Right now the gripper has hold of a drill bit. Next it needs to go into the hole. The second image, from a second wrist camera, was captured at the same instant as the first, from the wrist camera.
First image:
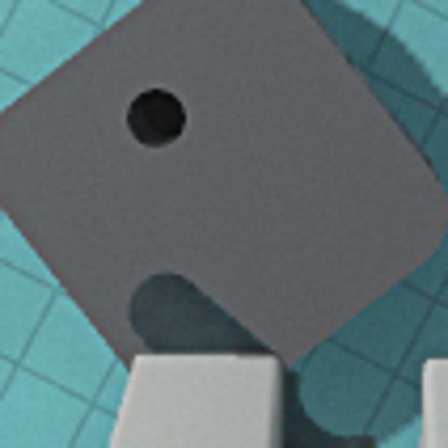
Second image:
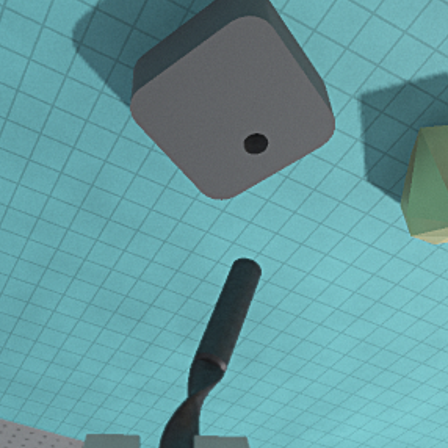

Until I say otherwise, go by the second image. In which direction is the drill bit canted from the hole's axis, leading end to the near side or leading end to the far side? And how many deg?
5° to the far side

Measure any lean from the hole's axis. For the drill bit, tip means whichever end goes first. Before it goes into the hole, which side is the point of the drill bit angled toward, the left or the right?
It's angled toward the right.

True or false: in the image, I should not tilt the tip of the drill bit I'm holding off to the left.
False

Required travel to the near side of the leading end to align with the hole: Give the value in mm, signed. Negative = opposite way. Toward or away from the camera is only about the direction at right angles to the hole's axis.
-13.1

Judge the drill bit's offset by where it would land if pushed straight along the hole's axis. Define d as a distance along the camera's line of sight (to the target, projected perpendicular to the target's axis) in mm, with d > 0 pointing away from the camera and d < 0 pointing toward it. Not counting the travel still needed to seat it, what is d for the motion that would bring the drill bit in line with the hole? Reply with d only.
13.1
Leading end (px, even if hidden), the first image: (163, 307)
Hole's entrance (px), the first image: (156, 118)
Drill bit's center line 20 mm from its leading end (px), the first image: (215, 357)
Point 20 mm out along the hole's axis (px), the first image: (137, 133)
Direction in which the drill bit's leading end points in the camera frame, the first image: [-0.31, -0.04, 0.95]
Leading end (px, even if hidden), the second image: (247, 267)
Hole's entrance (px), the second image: (255, 144)
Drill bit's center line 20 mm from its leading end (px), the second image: (223, 329)
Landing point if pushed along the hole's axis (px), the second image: (232, 110)
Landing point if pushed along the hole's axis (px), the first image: (218, 208)

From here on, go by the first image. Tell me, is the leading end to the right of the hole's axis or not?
Yes

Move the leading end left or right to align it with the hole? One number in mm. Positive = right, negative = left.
-8.1
